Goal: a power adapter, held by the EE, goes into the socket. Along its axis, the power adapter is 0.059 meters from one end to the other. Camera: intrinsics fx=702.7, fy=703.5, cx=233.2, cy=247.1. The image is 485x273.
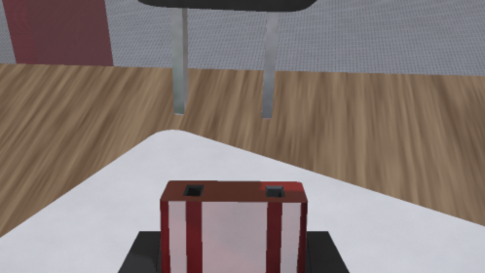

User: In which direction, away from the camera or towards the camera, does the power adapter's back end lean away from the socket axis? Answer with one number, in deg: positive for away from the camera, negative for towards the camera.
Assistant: -19
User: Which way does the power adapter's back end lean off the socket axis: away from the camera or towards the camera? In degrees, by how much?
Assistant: towards, 19 degrees
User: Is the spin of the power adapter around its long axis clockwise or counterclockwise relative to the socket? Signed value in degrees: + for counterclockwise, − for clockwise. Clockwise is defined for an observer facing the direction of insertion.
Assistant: -2
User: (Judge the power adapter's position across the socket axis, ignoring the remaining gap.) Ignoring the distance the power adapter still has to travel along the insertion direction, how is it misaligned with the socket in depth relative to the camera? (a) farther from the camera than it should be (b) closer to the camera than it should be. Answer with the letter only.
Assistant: b
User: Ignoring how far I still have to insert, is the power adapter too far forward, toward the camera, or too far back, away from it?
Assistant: It's too far forward.
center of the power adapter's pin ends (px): (223, 108)
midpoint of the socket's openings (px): (234, 190)
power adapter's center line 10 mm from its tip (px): (225, 42)
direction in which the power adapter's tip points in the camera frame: [-0.03, 0.80, 0.60]
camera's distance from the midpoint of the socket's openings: 11.0 cm
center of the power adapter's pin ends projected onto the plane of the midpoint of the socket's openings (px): (223, 193)
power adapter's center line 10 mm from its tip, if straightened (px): (224, 38)
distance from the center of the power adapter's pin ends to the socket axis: 2.6 mm
